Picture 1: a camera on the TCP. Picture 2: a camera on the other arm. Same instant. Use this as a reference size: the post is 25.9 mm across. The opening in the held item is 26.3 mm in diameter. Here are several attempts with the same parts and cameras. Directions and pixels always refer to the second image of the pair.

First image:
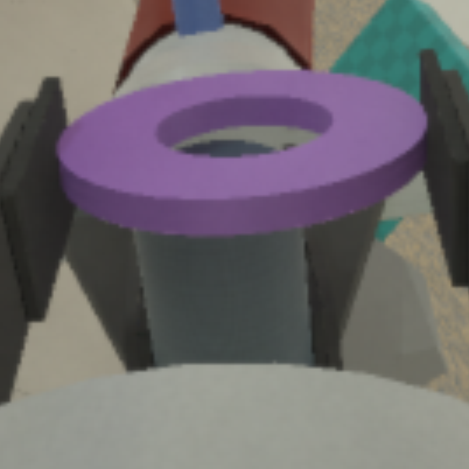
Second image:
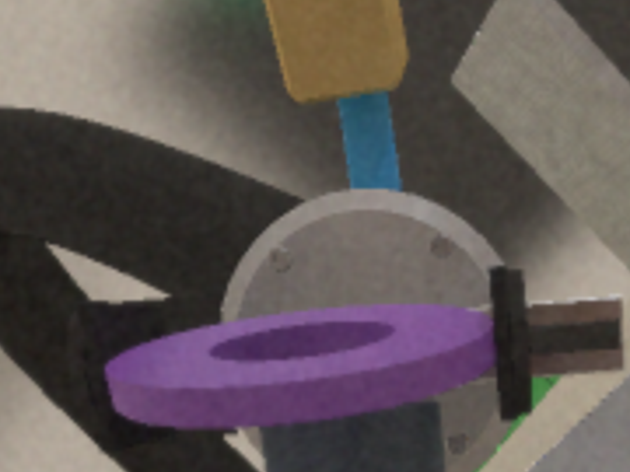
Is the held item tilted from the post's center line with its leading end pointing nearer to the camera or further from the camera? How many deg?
Further, 11 degrees
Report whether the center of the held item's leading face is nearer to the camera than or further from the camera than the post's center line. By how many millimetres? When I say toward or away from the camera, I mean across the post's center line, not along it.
Further, 2 mm

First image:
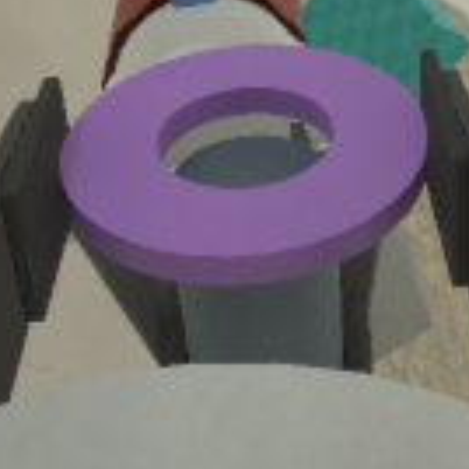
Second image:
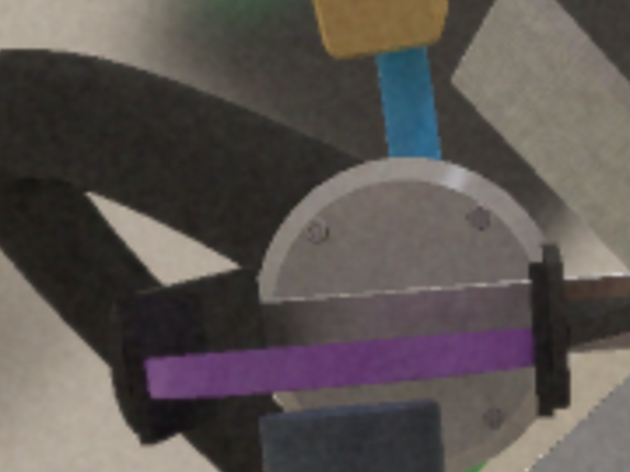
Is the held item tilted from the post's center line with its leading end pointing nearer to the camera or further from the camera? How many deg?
0 degrees
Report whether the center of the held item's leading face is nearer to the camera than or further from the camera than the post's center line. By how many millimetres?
0 mm
